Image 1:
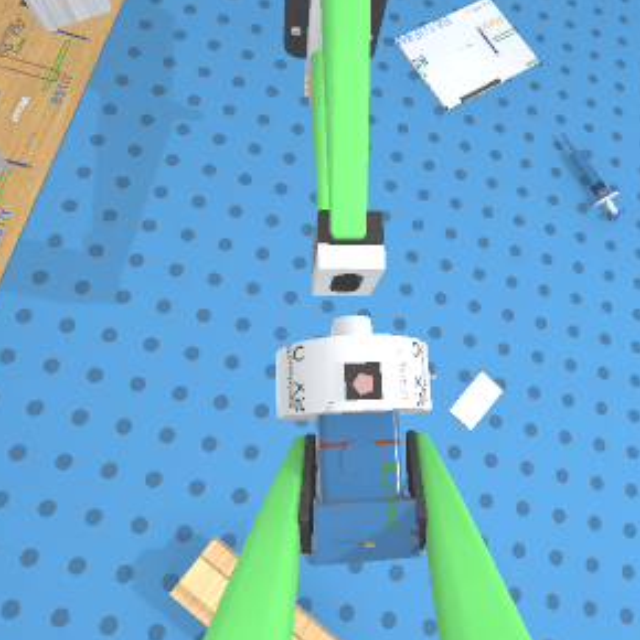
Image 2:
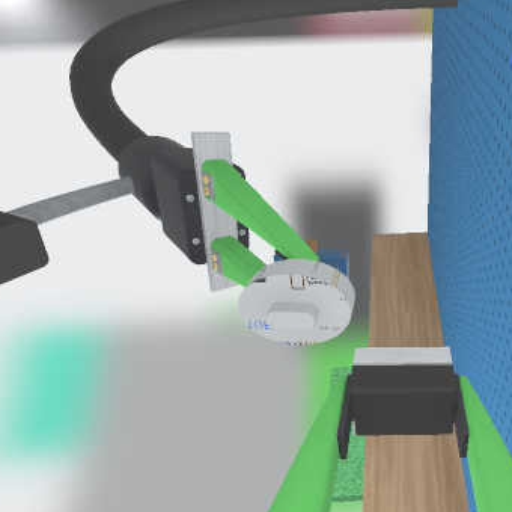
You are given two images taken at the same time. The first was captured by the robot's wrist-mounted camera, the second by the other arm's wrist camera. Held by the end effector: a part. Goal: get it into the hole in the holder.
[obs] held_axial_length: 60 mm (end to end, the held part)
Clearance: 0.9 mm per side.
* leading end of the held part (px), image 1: [349, 324]
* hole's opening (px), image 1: [346, 283]
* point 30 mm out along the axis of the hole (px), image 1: [348, 357]
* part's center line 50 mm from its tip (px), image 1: [357, 504]
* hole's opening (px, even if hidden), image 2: [402, 370]
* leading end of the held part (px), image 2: [290, 320]
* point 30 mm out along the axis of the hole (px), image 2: [402, 328]
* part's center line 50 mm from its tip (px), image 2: [312, 273]
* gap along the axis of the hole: 0.0287 m
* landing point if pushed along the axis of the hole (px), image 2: [272, 360]
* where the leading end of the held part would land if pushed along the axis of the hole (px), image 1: [347, 233]

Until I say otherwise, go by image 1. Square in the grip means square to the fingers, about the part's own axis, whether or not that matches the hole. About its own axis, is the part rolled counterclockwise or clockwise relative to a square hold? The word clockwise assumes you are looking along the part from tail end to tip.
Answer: clockwise

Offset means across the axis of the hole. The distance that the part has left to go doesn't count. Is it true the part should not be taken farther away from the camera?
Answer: No

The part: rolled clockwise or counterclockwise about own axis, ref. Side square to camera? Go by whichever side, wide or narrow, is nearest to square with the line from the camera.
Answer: clockwise

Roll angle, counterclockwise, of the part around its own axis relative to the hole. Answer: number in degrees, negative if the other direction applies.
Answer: 2
